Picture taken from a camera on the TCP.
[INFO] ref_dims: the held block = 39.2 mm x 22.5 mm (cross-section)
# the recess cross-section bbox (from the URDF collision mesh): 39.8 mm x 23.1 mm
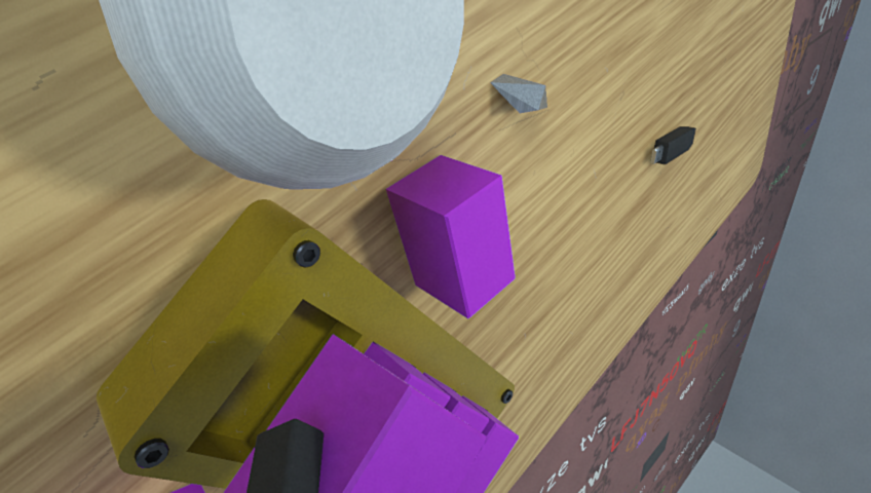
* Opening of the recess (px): (283, 387)
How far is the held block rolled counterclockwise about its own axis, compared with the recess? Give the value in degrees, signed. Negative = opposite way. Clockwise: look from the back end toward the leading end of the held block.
-2.2
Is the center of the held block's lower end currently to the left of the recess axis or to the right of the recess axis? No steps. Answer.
Left
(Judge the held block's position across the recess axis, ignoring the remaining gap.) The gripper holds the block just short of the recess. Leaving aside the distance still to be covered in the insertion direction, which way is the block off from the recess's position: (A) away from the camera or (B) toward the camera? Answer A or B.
B
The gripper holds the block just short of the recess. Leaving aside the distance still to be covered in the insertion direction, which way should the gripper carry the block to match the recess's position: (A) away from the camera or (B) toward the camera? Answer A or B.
A
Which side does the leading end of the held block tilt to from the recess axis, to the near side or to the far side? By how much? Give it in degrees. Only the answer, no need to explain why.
Far side, 12.6°
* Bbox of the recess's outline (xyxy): [185, 298, 362, 467]
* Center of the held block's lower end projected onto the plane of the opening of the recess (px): (262, 382)
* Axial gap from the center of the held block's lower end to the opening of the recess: 23.0 mm
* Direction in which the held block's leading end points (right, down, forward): [-0.62, -0.16, 0.77]
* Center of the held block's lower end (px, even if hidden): (312, 445)
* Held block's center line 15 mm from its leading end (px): (349, 487)
